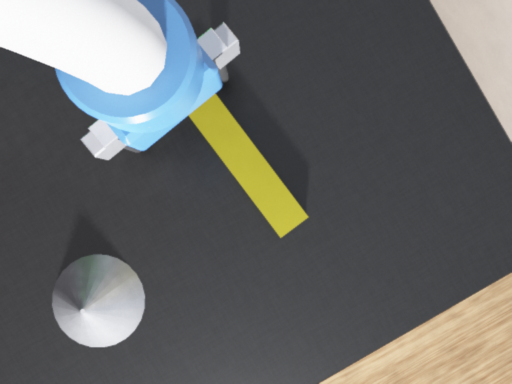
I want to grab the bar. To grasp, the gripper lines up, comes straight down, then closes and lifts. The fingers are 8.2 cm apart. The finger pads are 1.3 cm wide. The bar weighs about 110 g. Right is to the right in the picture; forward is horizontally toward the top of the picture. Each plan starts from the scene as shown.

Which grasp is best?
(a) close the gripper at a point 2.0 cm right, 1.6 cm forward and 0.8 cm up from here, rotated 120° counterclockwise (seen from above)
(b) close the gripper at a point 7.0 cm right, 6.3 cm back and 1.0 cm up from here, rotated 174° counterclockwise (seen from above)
(b)
